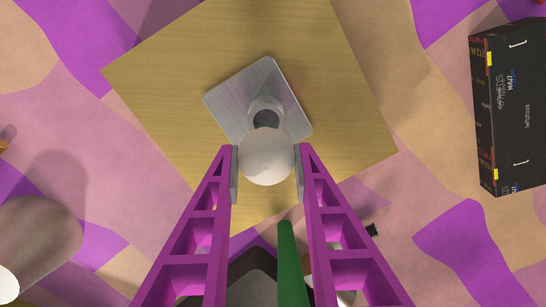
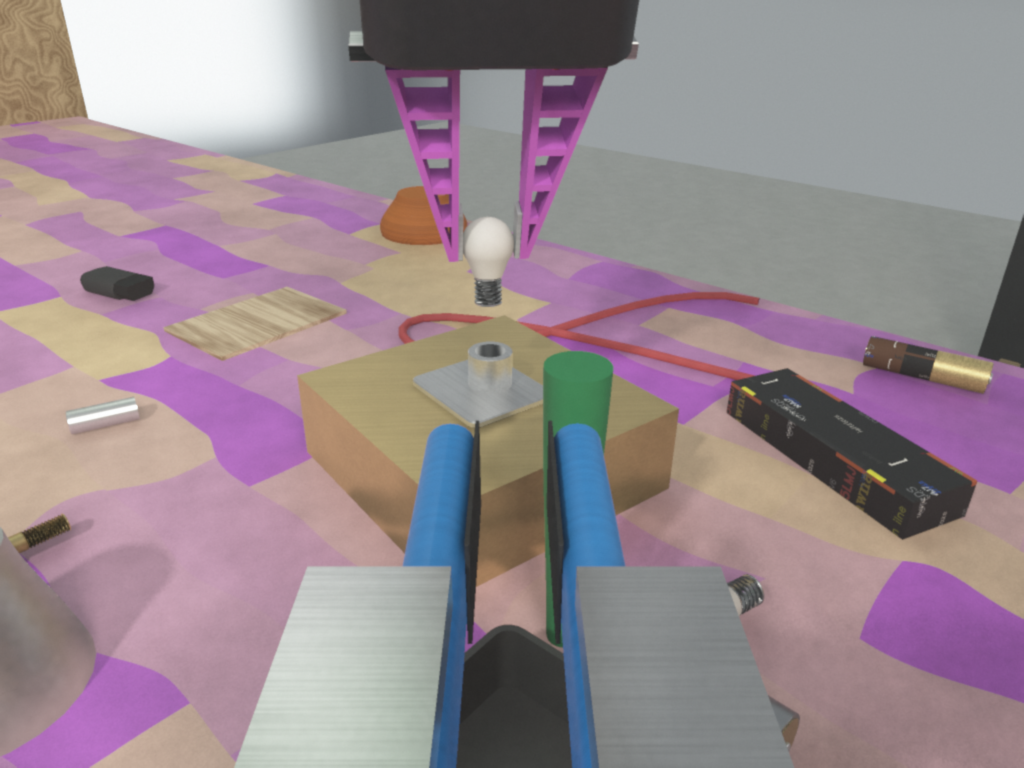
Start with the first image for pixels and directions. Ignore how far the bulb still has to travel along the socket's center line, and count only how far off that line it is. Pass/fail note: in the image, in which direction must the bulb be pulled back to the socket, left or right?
Right
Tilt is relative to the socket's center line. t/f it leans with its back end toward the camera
true
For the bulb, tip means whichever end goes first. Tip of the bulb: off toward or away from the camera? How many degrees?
Away, 6°
